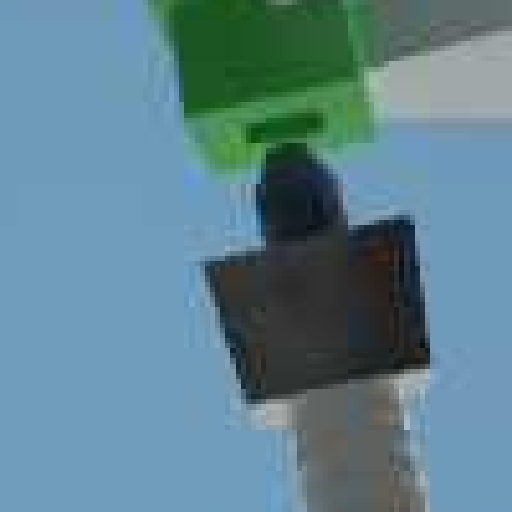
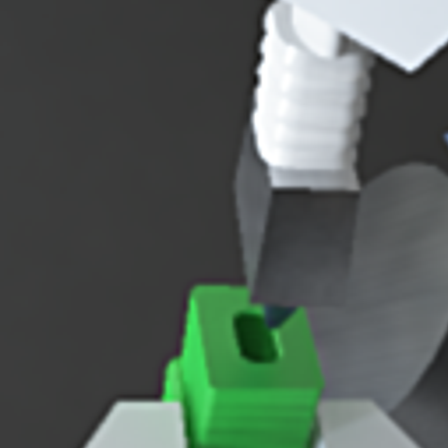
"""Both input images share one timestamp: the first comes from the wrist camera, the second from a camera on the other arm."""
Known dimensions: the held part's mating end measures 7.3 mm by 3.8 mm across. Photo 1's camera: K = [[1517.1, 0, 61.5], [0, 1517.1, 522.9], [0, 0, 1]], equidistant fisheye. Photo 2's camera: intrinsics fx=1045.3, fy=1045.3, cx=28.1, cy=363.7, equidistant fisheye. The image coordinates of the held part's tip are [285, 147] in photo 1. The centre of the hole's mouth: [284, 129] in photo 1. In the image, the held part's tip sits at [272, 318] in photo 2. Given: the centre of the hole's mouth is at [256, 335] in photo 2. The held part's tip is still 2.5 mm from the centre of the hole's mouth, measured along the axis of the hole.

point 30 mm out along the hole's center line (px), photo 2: [303, 86]
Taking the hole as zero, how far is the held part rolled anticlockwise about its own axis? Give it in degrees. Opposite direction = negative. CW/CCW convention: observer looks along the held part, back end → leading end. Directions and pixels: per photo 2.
-4
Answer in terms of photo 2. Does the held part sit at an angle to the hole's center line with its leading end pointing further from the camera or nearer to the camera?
further
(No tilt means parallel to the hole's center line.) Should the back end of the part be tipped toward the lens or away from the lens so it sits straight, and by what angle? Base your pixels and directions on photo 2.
Away from the lens, 3°
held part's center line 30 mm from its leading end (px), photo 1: [360, 482]
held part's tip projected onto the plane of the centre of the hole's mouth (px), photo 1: [281, 122]
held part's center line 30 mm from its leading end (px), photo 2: [315, 68]
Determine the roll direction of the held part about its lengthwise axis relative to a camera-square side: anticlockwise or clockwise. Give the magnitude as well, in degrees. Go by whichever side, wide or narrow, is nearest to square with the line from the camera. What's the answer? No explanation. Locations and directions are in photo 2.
anticlockwise, 13°
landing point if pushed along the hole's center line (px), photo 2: [269, 335]
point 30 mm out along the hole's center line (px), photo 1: [340, 457]
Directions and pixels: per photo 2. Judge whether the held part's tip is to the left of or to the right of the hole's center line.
right
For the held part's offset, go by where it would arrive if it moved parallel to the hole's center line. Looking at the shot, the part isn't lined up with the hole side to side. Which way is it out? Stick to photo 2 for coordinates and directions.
Right
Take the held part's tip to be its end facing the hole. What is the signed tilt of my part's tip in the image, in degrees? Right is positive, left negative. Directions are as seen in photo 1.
-3°
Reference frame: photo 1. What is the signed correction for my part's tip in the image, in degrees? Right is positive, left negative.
3°
